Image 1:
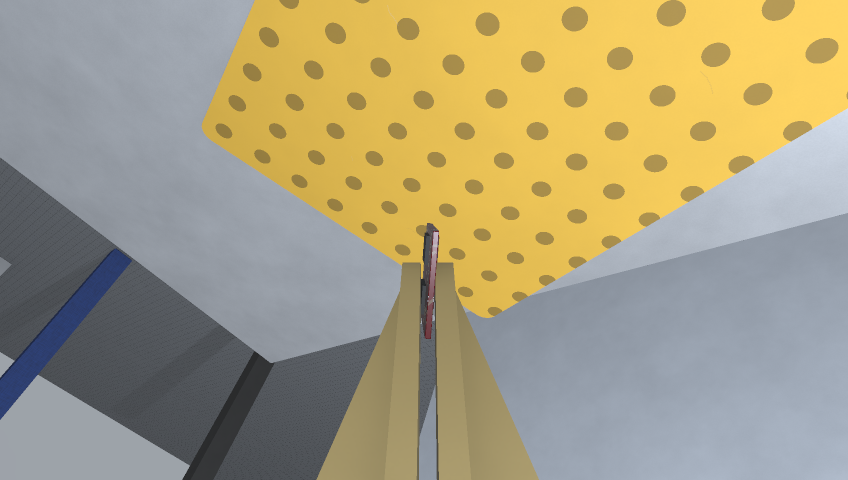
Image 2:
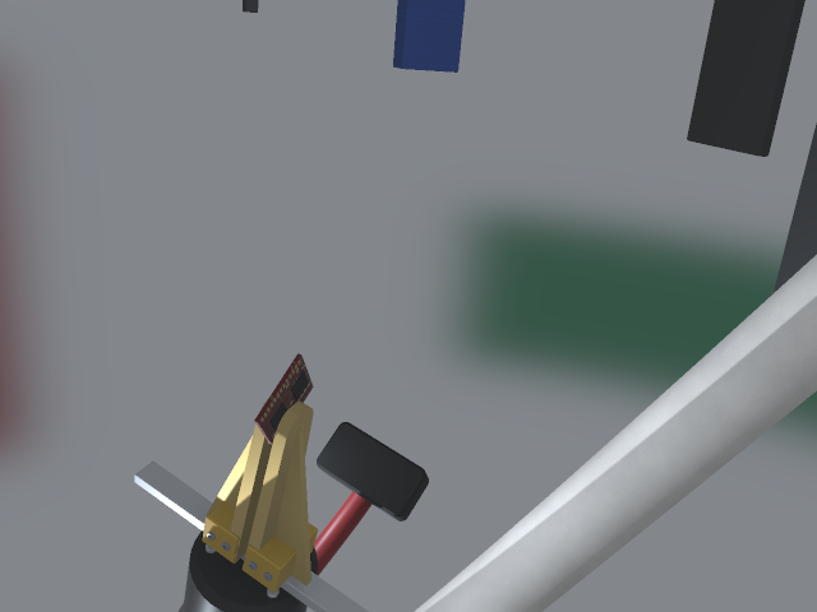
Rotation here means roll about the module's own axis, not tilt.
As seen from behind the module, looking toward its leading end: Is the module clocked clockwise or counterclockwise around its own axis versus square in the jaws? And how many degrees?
clockwise, 4°
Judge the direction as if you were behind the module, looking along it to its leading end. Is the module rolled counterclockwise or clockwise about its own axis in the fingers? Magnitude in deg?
clockwise, 4°
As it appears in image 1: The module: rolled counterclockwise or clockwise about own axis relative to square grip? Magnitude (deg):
clockwise, 4°
